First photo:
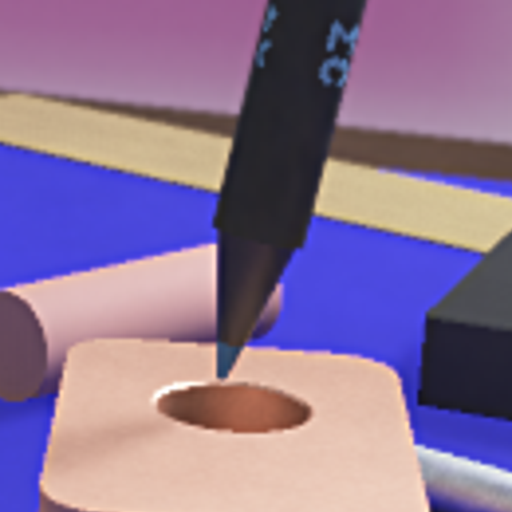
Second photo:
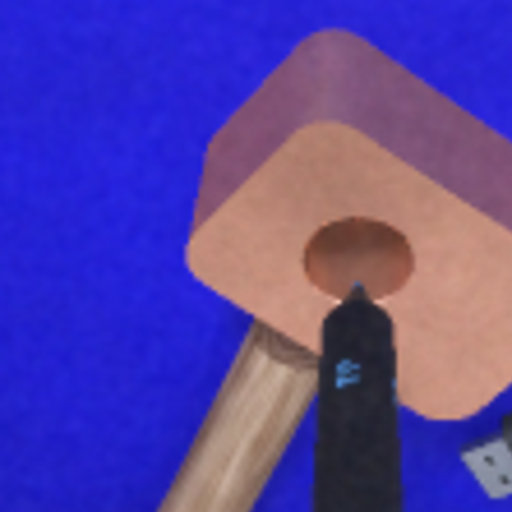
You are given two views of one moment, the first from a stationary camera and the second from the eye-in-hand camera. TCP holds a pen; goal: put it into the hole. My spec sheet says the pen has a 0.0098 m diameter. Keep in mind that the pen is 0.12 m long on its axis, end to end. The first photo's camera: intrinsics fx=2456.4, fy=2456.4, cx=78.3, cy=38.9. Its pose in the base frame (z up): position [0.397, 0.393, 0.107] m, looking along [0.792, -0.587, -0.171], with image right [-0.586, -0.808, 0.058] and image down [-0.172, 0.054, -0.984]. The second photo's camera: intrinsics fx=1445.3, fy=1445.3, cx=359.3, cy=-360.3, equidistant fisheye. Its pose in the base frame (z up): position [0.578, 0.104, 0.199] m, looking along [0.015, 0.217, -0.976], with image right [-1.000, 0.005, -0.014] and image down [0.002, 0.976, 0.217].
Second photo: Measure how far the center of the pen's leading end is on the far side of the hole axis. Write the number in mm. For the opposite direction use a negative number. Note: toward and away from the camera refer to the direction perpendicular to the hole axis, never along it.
2
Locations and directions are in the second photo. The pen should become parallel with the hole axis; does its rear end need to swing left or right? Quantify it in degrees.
left, 0.5 degrees
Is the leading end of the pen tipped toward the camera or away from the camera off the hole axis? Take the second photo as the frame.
away
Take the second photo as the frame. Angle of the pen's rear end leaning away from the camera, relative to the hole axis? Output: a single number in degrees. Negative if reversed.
-12.5
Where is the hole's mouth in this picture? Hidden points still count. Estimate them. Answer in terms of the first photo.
x=232, y=406
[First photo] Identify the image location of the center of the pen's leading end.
x=221, y=379
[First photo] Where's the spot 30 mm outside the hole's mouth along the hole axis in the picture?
x=253, y=120
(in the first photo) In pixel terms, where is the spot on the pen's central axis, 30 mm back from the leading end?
x=293, y=95
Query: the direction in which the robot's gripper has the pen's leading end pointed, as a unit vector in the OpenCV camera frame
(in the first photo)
[-0.24, 0.97, 0.05]
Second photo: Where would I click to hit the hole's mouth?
x=358, y=262
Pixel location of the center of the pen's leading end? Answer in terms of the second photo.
x=357, y=284
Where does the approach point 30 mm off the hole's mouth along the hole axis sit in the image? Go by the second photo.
x=354, y=399
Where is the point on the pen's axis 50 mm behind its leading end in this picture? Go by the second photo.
x=357, y=468
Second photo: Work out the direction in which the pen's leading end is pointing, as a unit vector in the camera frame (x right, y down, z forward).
[0.00, 0.00, 1.00]
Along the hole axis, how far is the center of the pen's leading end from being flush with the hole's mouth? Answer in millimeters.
3 mm
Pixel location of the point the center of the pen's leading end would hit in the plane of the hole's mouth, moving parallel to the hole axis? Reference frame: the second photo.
x=358, y=272
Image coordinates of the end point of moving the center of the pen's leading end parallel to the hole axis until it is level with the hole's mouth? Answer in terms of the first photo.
x=219, y=408
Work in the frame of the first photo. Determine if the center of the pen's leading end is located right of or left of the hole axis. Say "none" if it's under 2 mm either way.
none
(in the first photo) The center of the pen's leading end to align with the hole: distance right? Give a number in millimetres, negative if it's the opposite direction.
1
